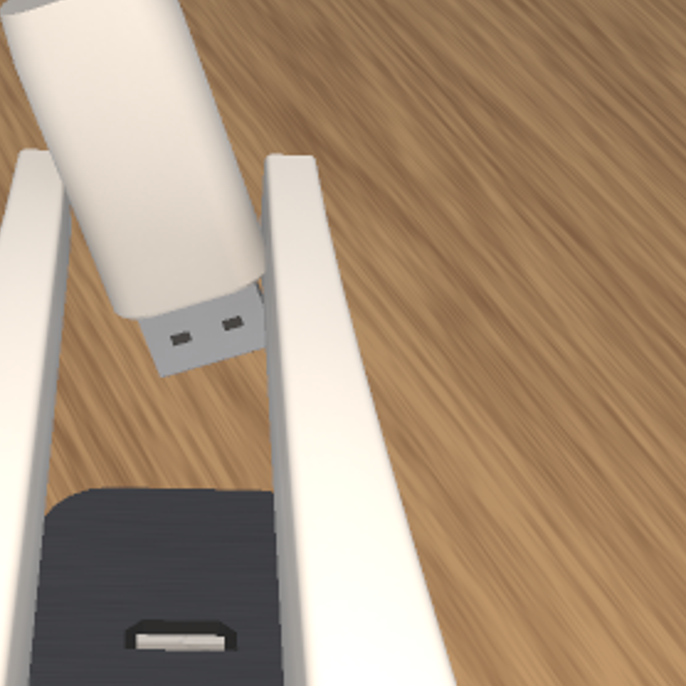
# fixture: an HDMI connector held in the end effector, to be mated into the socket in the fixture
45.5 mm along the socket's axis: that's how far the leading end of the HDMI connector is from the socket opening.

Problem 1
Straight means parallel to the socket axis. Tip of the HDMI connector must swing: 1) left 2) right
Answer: 1
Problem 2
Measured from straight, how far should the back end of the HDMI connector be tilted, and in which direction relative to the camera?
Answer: 8°, toward the camera
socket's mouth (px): (180, 634)
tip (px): (219, 352)
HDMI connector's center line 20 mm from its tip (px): (161, 202)
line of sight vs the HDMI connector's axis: 62°
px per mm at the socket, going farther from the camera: 5.9
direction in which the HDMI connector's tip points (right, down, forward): [0.33, 0.88, 0.34]
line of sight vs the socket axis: 43°
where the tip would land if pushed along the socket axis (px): (207, 636)
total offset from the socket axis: 3 mm
